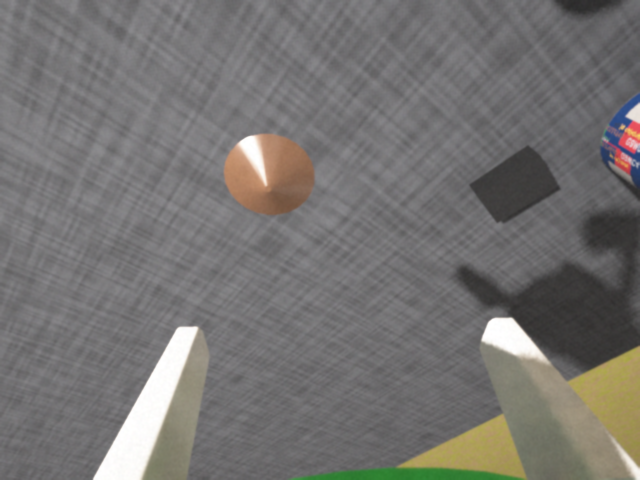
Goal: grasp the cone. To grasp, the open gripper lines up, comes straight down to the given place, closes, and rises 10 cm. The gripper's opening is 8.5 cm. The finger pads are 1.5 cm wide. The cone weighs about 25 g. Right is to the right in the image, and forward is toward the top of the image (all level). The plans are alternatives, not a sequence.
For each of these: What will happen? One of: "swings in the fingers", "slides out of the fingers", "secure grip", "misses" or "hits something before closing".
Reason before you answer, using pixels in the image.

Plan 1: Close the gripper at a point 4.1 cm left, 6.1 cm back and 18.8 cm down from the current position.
Open fingertips: [217, 196] and [324, 194]
Their height above the table: 1.2 cm
Way in: clear.
The fingers overlap it by 0.7 cm from their tips.
They meet a corner or a slope.
That's too steep for friction to hold.
Answer: slides out of the fingers

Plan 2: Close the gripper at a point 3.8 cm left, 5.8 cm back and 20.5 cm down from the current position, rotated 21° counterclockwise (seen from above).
Open fingertips: [230, 199] and [323, 164]
Their height above the table: -0.5 cm
Way in: a finger hits the table at [321, 161].
Answer: hits something before closing
